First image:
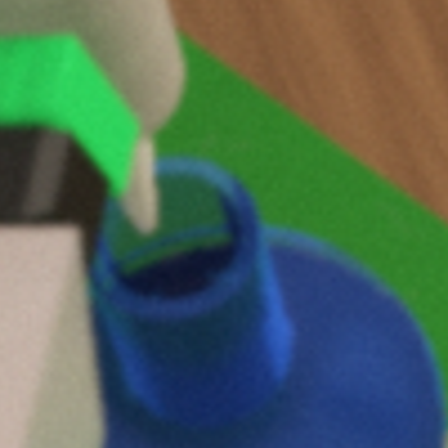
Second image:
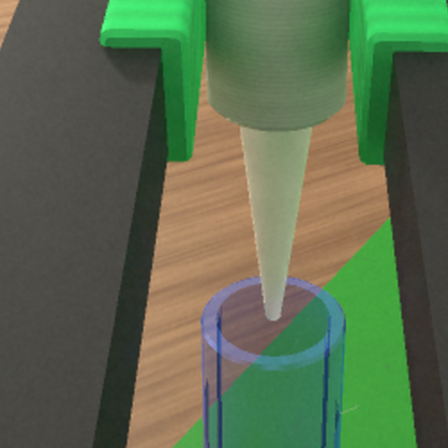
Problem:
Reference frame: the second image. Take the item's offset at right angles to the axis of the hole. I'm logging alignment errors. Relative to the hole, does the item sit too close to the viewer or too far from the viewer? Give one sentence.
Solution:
It sits too close to the viewer.
